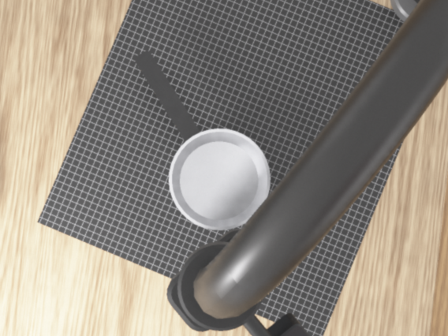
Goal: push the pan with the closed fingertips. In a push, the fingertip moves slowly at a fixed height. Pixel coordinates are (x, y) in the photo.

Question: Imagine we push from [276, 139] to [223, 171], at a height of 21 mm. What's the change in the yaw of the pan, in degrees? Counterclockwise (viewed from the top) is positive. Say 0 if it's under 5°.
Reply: 0

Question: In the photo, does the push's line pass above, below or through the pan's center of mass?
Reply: Through it

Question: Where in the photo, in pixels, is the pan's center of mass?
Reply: [215, 174]

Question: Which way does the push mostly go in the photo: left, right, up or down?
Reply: left
